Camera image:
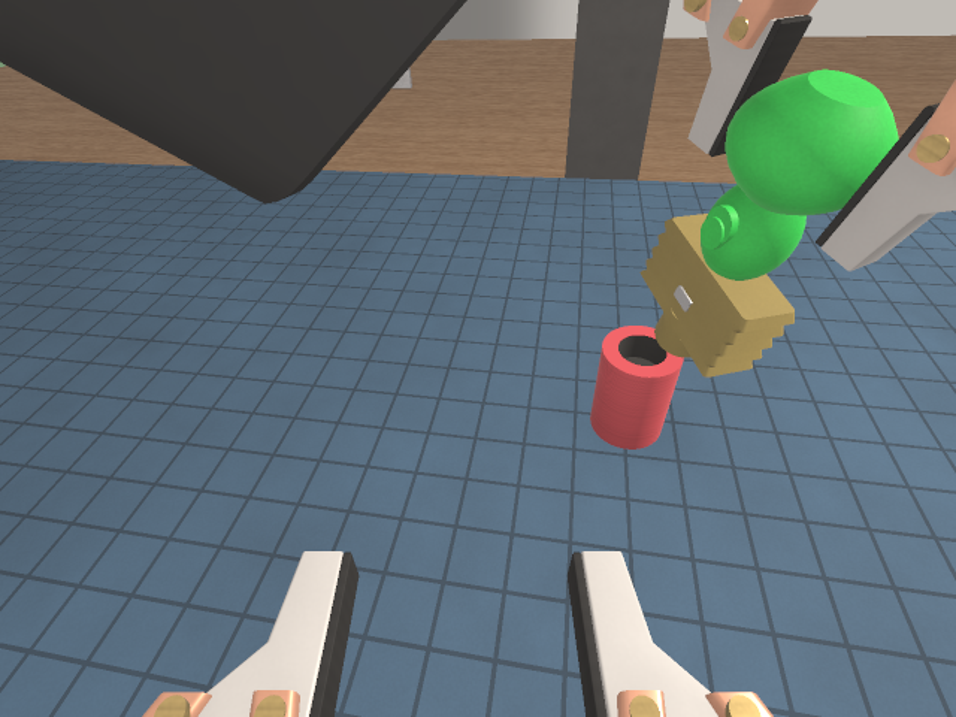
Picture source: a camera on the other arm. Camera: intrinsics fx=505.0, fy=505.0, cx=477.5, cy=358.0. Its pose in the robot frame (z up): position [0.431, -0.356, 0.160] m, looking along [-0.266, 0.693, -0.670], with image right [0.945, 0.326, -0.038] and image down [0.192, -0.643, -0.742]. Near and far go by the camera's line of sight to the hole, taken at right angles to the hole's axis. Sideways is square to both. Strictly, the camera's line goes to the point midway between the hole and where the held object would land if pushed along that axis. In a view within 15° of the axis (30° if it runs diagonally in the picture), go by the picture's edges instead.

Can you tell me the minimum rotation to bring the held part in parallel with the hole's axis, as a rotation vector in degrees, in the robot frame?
[-9, -11, 0]
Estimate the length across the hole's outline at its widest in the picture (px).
50
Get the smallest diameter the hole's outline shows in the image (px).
30
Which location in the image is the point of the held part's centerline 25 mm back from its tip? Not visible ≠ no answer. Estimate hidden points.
(713, 285)
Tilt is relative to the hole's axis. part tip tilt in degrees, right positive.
-11
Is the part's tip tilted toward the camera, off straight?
No.
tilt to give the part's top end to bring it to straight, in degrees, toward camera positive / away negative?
-8°
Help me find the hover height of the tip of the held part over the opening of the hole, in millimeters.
11.3
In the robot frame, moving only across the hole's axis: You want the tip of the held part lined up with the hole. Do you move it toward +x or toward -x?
-x
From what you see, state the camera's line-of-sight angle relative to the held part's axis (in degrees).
46
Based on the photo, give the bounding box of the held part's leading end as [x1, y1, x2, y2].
[654, 319, 702, 357]
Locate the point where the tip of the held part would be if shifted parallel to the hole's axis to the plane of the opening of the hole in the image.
(671, 363)
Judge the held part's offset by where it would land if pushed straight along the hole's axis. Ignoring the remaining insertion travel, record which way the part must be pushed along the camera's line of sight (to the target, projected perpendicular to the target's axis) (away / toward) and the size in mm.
Away, 3.5 mm
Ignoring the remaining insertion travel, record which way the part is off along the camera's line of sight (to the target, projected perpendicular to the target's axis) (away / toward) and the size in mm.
Toward, 3.5 mm
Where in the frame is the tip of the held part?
(678, 338)
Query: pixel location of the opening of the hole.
(642, 350)
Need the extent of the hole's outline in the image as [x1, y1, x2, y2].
[618, 335, 667, 366]
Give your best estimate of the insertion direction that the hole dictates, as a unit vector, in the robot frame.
[0.00, 0.00, -1.00]
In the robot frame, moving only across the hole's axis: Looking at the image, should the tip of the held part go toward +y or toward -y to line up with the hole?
+y
